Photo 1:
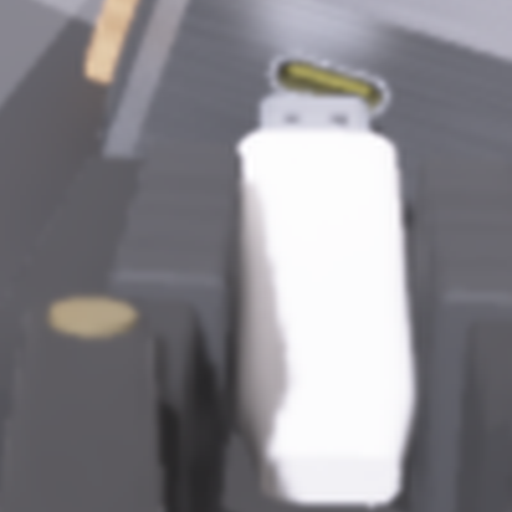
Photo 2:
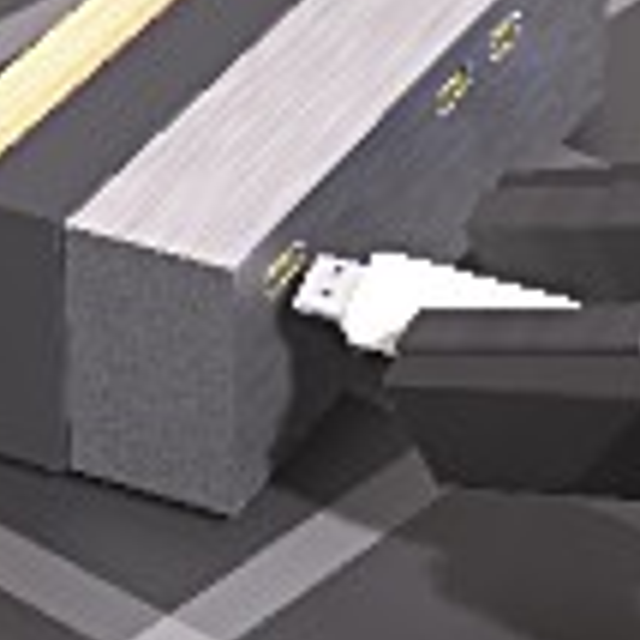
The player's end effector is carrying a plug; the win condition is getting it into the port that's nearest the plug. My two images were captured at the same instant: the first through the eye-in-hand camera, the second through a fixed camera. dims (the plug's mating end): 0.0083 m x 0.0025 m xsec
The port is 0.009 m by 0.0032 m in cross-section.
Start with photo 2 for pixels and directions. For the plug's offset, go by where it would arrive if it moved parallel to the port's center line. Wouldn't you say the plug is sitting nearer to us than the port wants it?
Yes
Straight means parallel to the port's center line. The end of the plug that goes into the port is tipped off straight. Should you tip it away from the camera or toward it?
away
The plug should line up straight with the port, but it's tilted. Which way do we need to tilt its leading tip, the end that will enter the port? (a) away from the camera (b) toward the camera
a
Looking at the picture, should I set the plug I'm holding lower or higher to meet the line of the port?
higher
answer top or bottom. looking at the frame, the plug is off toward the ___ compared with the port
bottom
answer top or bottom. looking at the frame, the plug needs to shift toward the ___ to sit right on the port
top
